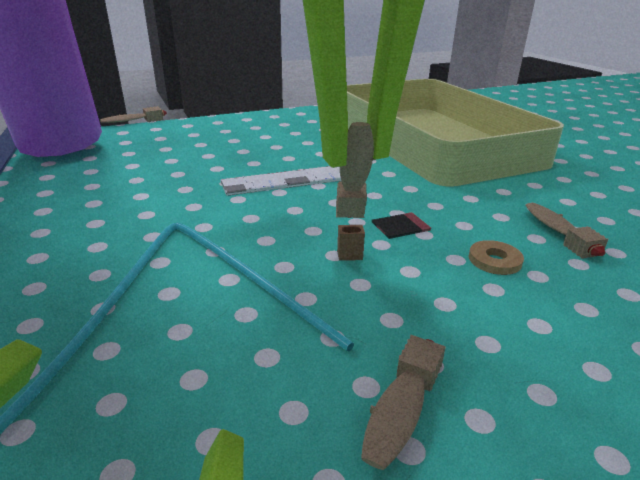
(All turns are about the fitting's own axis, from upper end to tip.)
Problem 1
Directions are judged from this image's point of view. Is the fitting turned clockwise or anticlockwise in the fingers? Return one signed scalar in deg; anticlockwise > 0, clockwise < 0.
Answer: -22
